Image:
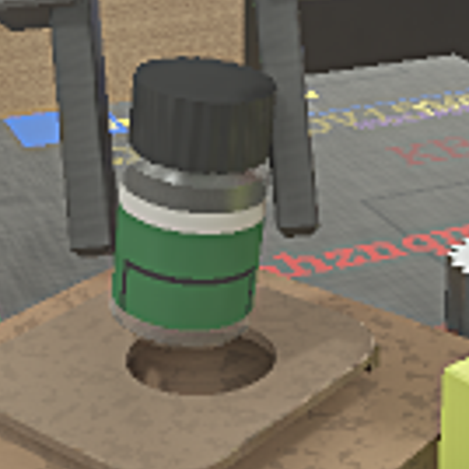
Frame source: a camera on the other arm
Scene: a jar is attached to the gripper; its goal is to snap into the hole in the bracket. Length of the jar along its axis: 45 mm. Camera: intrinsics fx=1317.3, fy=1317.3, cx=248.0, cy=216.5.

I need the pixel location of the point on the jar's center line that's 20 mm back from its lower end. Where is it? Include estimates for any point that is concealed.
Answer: (191, 217)

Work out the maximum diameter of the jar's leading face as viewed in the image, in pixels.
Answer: 118

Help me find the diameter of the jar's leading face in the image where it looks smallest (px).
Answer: 56

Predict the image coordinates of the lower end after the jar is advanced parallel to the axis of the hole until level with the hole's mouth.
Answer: (182, 362)

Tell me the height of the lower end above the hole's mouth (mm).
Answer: 8.6

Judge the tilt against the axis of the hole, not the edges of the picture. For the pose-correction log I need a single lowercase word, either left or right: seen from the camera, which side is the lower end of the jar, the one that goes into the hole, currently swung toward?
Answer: left

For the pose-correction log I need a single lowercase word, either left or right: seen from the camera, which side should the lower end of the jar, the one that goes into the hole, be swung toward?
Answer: right

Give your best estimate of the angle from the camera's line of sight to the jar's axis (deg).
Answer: 62

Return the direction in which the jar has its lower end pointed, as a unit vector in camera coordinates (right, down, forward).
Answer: [-0.11, 0.91, 0.40]

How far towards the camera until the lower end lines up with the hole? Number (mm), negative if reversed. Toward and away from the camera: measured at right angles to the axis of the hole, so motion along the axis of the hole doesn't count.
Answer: -2.0

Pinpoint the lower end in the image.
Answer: (180, 320)

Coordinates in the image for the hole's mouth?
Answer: (200, 356)
